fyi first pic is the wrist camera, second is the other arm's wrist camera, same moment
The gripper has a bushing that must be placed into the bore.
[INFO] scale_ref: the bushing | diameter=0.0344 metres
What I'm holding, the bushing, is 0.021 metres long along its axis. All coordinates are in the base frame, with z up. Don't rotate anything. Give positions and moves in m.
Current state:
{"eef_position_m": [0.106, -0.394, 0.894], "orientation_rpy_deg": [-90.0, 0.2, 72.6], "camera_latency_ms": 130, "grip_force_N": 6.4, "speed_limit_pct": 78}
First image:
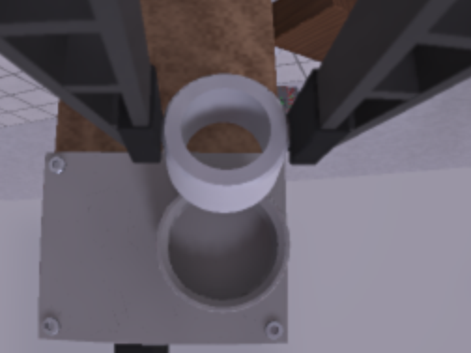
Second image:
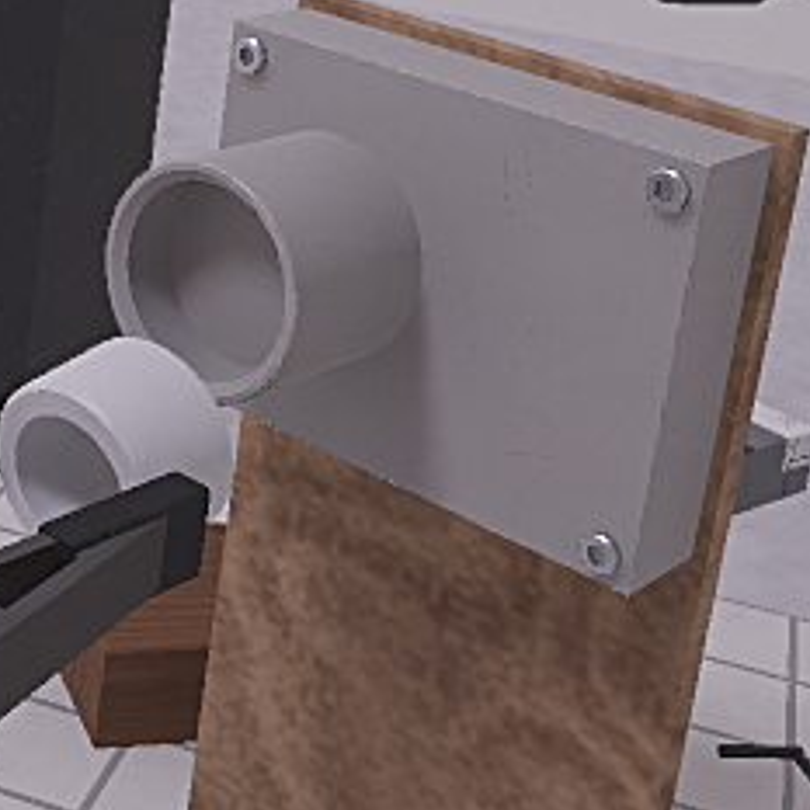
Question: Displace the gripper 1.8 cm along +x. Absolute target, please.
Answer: [0.124, -0.394, 0.894]
